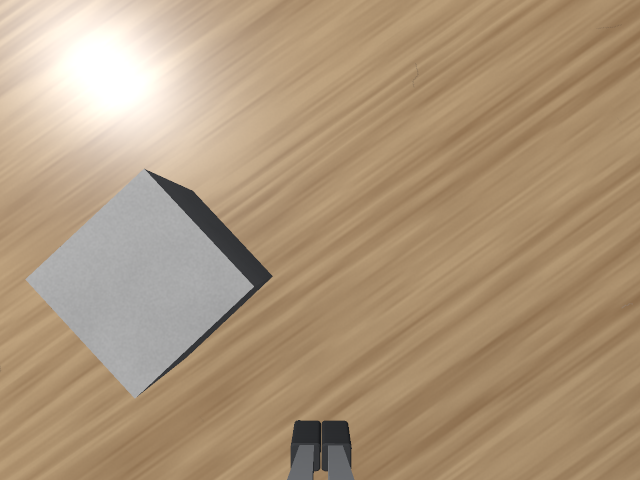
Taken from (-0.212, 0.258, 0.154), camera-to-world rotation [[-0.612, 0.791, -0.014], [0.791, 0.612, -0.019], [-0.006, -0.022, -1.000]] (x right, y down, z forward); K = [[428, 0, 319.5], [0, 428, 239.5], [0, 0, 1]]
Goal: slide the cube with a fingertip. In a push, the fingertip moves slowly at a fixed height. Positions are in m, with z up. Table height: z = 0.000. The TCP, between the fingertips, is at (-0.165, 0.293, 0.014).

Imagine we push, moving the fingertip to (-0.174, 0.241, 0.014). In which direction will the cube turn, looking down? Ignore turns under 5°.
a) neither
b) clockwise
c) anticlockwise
a
